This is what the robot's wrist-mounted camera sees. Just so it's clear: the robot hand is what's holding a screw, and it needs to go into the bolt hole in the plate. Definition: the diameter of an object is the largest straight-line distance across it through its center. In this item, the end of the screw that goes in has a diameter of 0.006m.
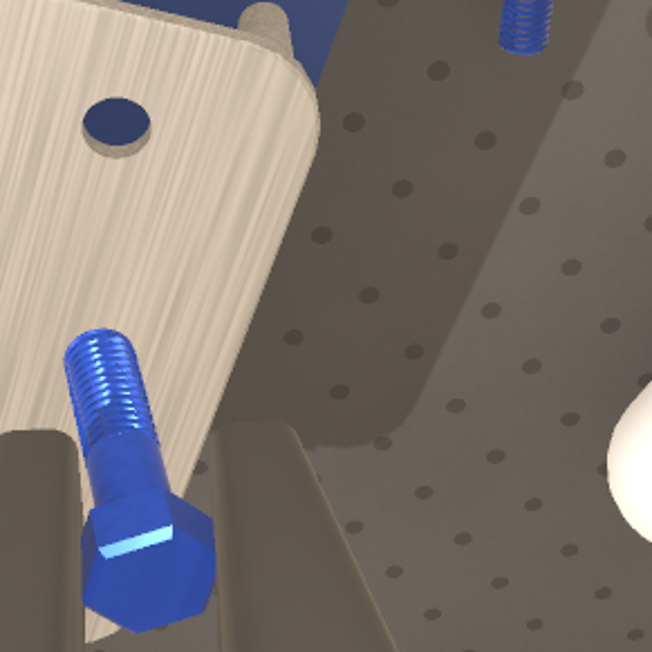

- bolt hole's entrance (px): (116, 128)
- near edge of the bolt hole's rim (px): (116, 97)
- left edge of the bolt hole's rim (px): (81, 128)
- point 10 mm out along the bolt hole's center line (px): (117, 187)
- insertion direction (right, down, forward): [-0.03, -0.68, 0.73]
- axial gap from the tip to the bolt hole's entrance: 31.9 mm
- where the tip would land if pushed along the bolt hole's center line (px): (99, 145)
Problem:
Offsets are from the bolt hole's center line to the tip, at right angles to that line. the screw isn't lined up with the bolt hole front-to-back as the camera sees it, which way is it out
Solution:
back, away from the camera
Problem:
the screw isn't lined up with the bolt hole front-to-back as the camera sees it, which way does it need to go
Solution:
forward, toward the camera
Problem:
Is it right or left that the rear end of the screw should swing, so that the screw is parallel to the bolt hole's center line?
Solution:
left
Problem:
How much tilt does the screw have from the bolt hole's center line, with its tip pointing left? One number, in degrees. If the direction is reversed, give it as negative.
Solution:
8
